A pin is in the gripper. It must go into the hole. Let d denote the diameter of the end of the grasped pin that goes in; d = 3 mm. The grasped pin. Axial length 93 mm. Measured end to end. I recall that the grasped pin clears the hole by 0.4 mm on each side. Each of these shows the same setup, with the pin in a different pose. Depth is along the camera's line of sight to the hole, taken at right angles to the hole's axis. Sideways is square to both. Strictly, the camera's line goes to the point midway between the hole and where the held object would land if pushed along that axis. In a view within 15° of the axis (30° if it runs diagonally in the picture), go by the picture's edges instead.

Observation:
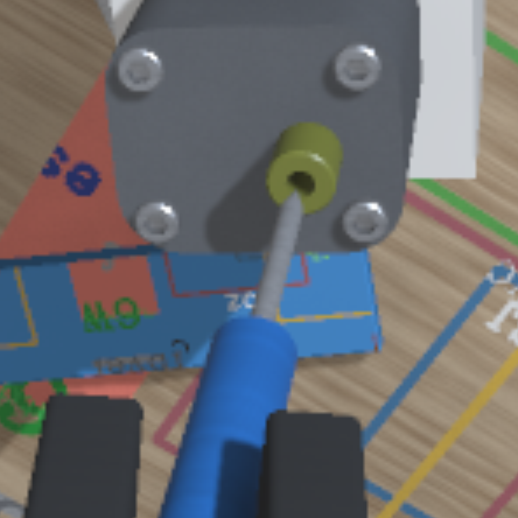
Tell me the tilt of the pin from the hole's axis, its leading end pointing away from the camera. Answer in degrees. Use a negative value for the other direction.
-4

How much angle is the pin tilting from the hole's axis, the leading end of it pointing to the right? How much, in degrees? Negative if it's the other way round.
0

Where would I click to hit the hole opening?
(300, 184)

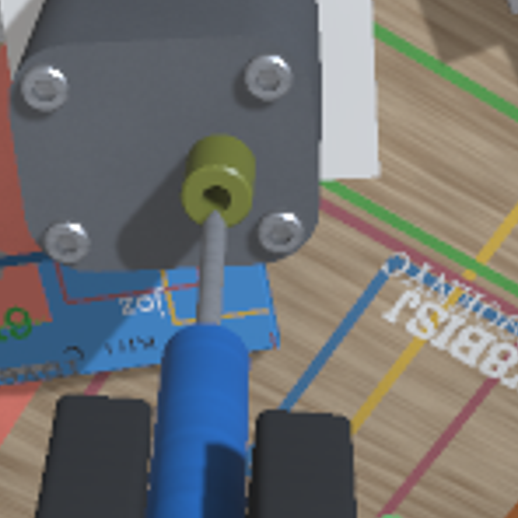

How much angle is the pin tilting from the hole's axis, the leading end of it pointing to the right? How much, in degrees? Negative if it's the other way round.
-2

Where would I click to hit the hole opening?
(216, 199)

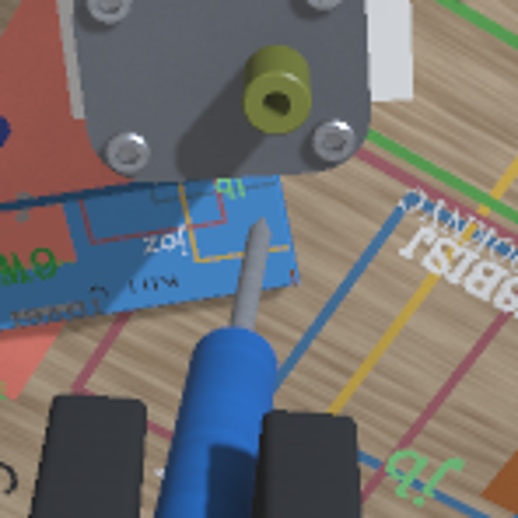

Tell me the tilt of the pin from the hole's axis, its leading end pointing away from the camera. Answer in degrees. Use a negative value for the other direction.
1

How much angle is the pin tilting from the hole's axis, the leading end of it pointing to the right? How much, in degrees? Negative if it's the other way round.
5

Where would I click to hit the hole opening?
(276, 104)

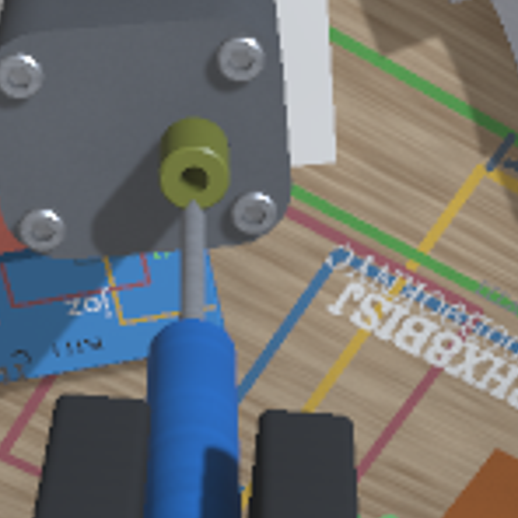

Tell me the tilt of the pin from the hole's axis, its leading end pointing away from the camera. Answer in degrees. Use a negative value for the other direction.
-2

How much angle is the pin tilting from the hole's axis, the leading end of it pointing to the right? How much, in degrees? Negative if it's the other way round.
0

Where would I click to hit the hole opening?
(194, 179)

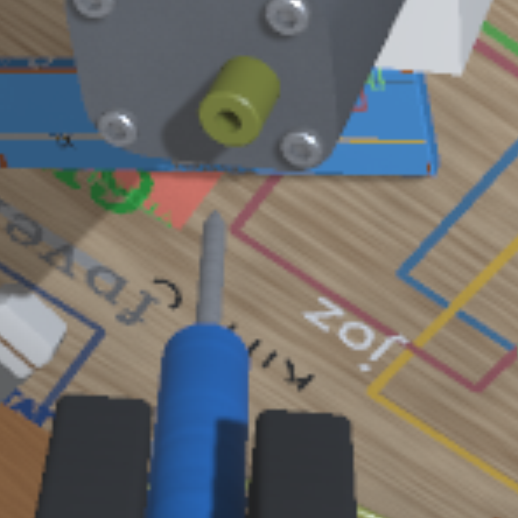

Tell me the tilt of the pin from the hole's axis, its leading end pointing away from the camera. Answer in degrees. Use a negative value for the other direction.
18

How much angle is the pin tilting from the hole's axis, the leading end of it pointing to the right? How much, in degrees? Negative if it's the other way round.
-11

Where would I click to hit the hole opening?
(228, 121)

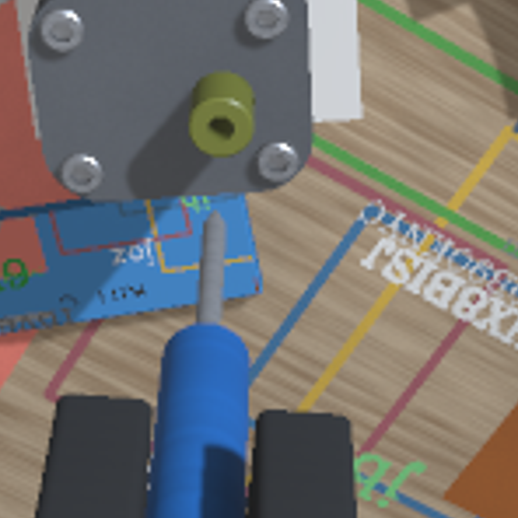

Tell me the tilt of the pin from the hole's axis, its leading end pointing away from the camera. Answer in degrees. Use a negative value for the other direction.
0

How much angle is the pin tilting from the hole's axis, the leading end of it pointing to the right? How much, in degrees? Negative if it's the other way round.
0

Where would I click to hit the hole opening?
(220, 129)

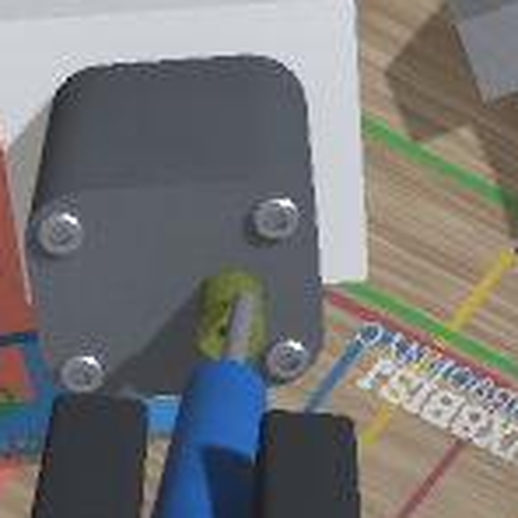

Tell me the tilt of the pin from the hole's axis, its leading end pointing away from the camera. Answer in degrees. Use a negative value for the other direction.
11

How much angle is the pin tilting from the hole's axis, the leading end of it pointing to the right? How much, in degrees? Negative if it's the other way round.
4

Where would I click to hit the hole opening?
(229, 336)
